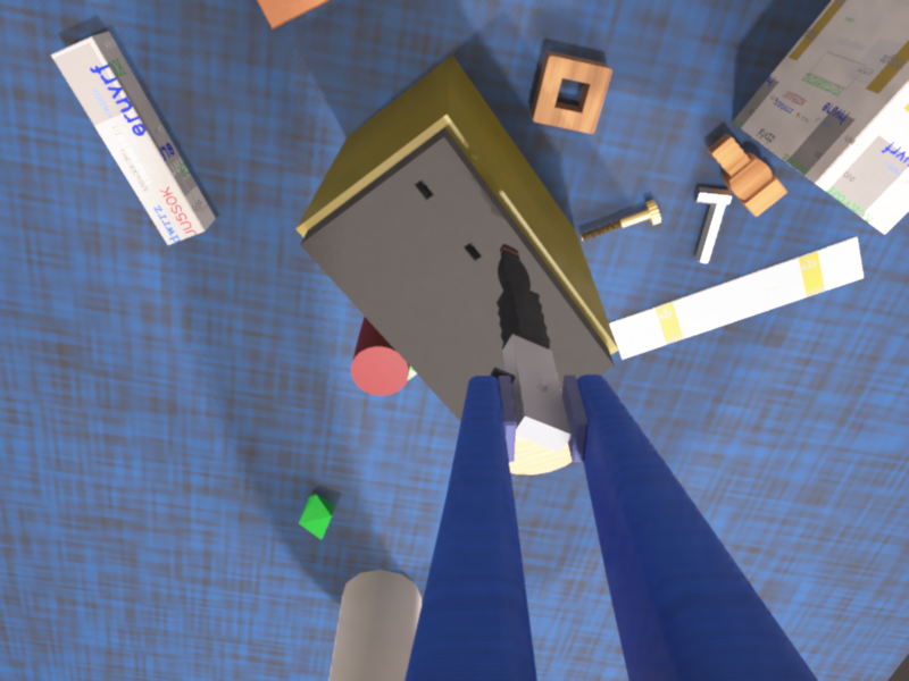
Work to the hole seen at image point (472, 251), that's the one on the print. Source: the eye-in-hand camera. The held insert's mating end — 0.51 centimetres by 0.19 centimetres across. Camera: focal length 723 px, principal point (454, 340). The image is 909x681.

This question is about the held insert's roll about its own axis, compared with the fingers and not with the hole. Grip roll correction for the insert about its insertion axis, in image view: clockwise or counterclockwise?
counterclockwise
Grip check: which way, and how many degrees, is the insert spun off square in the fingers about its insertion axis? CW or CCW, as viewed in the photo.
CW 26°
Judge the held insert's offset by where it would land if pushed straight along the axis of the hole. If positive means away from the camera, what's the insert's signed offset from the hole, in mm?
-6.1 mm
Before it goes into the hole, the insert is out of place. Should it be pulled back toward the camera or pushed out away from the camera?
Pushed out
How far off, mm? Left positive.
-11.1 mm
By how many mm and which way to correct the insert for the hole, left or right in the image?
11.1 mm left
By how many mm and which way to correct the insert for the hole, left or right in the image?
11.1 mm left
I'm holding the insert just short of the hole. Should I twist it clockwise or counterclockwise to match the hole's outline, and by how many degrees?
Clockwise, 28 degrees.
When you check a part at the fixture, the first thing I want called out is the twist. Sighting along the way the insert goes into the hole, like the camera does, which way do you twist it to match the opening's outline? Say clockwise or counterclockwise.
clockwise
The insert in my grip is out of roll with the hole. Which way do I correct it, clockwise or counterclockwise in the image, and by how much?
Clockwise, by 28°.
